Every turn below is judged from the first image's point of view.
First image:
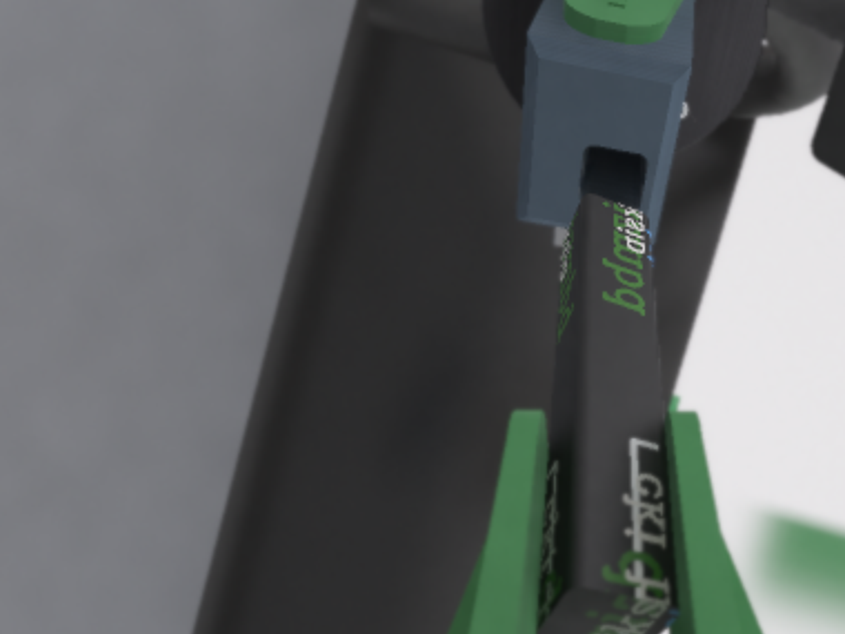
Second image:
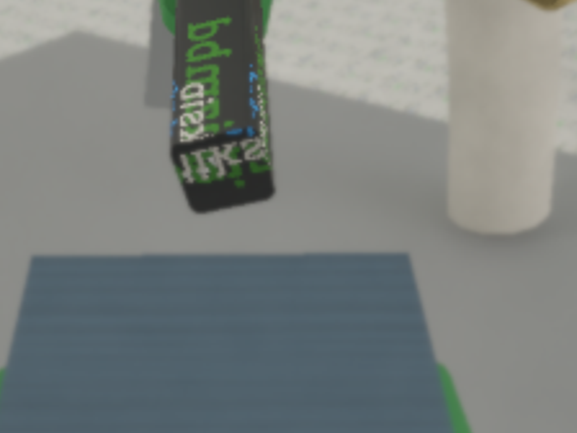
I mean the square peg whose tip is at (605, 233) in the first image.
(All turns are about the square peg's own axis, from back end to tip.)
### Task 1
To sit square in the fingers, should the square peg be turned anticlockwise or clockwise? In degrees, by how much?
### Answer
anticlockwise, 22.5°
